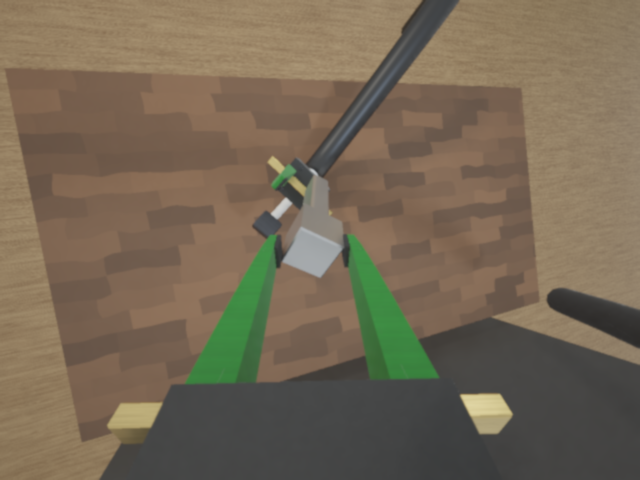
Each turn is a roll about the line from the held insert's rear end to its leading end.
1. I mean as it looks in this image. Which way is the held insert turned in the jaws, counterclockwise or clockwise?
clockwise
